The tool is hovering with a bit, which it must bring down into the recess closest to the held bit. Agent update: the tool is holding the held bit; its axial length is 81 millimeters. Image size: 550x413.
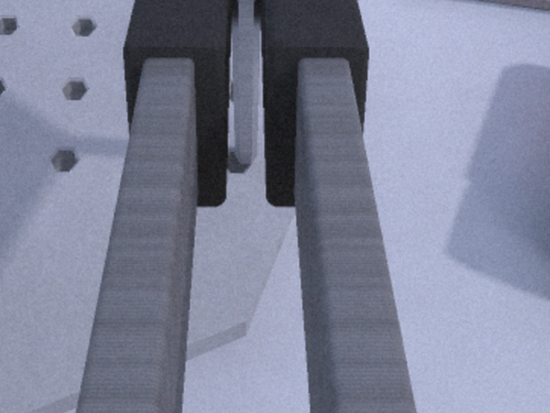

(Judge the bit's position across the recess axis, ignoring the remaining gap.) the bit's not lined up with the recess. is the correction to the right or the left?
to the left
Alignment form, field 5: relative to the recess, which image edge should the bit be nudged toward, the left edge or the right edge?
Left edge
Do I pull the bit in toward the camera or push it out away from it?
Pull it in toward the camera, 1 mm.
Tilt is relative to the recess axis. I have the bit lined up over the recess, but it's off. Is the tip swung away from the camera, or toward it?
Away from the camera.
